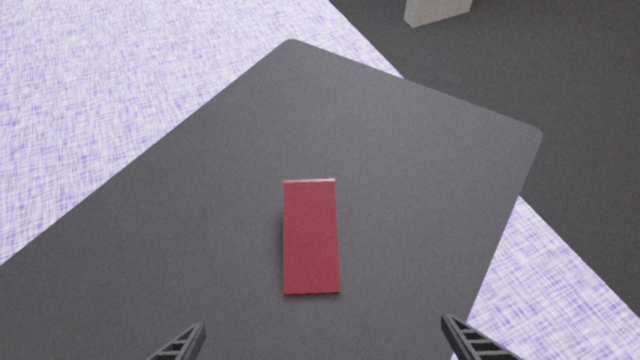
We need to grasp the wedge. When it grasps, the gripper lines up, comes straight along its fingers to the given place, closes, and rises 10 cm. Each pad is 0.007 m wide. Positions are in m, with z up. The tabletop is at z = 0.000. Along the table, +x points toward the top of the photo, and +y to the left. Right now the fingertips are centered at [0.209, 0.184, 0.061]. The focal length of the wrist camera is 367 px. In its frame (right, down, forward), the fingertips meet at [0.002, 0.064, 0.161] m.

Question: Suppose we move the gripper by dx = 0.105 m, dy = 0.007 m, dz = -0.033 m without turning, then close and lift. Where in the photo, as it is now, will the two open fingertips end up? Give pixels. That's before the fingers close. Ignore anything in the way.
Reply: [237, 183] and [388, 178]

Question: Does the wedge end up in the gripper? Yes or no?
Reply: No

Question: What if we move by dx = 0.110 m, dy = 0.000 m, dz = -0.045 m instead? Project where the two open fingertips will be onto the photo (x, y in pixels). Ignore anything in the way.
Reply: [251, 188] and [394, 183]

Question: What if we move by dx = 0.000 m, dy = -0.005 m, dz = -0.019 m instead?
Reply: [226, 341] and [441, 333]
